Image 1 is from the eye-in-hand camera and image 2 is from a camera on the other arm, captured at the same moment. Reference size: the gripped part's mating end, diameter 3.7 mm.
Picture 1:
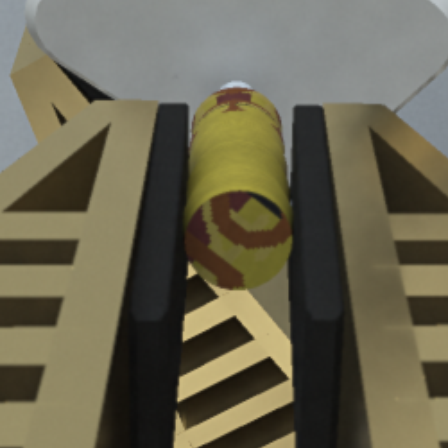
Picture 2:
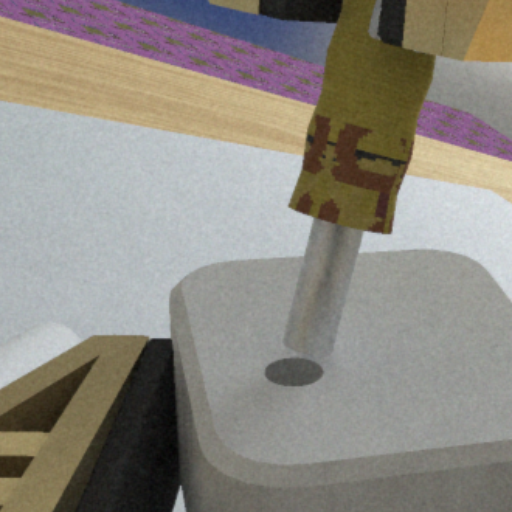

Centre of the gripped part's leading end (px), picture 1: (236, 100)
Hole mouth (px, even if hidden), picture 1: (236, 103)
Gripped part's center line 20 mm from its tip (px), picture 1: (237, 168)
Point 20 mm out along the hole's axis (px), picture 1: (233, 250)
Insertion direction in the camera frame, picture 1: [-0.09, -0.56, 0.83]
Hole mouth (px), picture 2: (293, 371)
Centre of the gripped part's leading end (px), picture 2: (306, 348)
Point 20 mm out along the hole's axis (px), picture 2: (295, 104)
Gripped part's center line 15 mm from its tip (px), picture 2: (358, 149)
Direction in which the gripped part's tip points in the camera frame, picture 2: [-0.27, 0.96, 0.13]
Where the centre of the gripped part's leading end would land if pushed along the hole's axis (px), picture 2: (306, 364)
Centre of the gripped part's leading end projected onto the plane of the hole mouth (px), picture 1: (236, 91)
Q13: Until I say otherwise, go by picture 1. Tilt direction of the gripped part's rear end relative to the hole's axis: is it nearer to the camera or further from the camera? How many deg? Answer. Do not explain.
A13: Nearer, 21°
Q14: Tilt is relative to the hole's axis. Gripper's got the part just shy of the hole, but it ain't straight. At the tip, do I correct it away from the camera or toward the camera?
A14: Toward
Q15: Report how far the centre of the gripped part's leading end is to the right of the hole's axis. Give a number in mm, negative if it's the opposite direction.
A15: 0.0
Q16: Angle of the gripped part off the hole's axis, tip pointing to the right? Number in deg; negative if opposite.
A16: 0
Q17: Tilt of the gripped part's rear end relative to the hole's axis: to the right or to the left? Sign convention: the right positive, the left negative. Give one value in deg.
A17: 0
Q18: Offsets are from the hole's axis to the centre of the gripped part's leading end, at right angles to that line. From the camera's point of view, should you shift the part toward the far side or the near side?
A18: The far side
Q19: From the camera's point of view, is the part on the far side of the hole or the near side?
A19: The near side
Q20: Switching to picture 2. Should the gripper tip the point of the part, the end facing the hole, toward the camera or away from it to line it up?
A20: Away from it
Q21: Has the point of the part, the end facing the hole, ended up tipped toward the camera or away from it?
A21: Toward the camera
